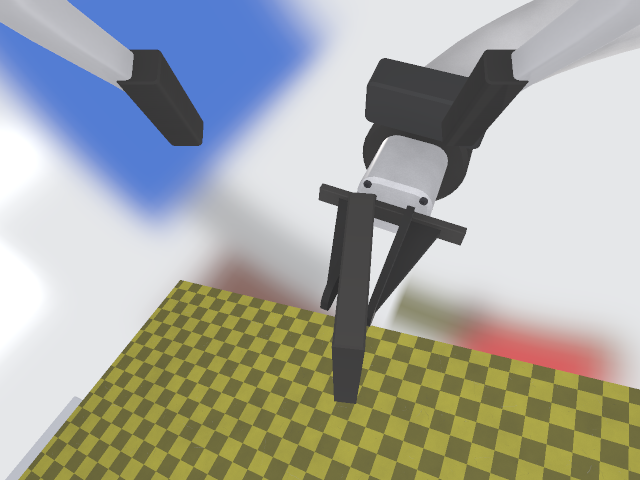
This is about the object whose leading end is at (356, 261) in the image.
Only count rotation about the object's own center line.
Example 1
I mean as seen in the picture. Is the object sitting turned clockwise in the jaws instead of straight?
No
